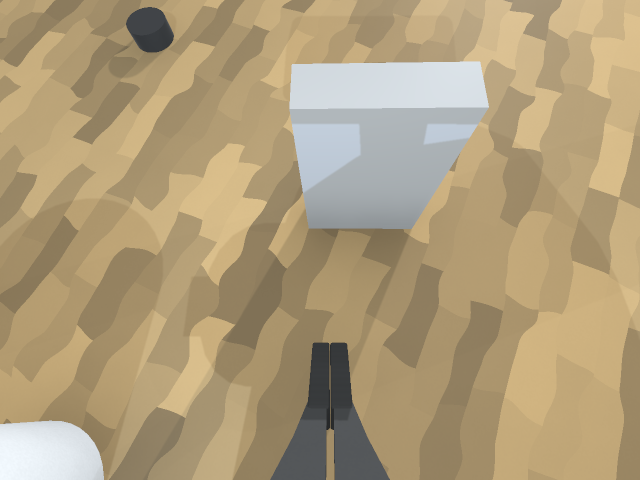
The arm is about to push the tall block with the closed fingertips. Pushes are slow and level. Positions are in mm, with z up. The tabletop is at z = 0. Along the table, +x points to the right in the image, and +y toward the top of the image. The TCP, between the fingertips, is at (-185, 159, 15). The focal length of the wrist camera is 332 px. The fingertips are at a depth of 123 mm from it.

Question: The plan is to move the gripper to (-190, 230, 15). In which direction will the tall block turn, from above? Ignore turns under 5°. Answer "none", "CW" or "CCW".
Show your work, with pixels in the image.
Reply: The push goes from (329, 352) to (317, 183).
In the image, it goes mostly up.
The center of mass is at (368, 169). Projected to the push's height, it's at (362, 200).
The push's line passes left of the center of mass.
Pushing up, left of the center of mass, turns it clockwise.
Answer: CW

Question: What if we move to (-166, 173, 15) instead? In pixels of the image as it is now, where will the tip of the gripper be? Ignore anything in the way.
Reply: (380, 313)
